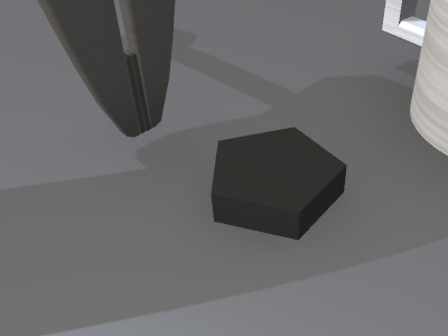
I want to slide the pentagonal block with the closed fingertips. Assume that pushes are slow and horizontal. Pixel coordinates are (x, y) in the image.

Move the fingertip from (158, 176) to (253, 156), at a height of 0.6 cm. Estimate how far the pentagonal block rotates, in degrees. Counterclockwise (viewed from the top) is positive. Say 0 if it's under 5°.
-35
